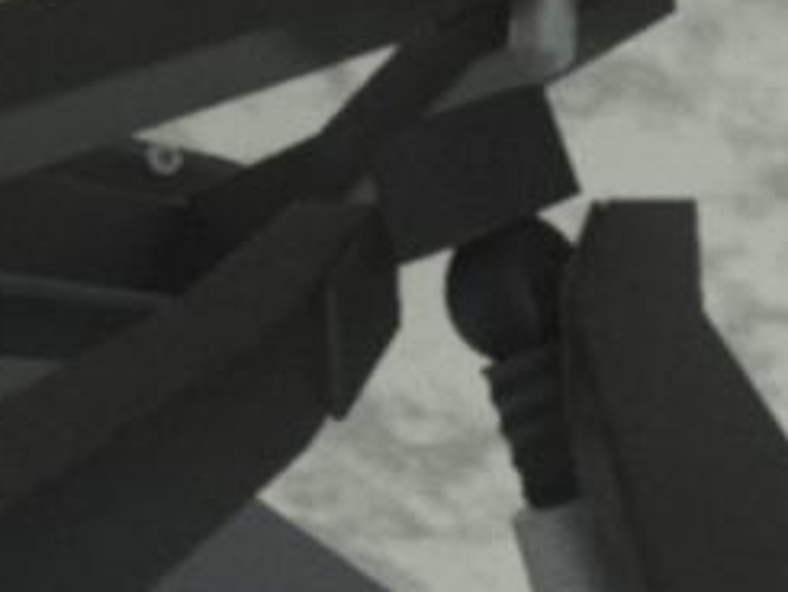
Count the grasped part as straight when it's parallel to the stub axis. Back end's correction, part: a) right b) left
b

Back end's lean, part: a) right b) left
a

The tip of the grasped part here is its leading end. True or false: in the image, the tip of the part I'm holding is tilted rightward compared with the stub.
False

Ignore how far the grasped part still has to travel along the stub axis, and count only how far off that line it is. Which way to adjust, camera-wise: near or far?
Near.

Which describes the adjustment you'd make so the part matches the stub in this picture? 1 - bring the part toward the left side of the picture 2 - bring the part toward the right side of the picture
2

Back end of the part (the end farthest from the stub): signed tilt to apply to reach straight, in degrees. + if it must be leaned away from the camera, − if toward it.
-9°

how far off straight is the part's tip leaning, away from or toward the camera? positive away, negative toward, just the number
-9°
